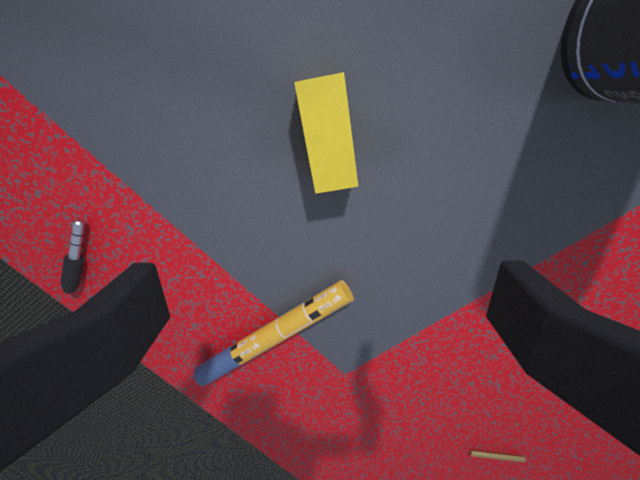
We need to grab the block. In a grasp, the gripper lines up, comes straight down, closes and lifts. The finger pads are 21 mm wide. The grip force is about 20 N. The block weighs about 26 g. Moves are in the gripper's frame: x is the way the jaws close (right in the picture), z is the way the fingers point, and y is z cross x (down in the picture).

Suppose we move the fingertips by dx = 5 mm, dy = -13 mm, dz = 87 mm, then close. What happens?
It's held firmly, and lifts cleanly.

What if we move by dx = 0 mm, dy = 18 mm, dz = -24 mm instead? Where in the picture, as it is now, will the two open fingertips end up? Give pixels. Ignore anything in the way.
[137, 403] and [521, 405]

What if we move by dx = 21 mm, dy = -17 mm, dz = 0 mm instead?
[223, 240] and [585, 238]
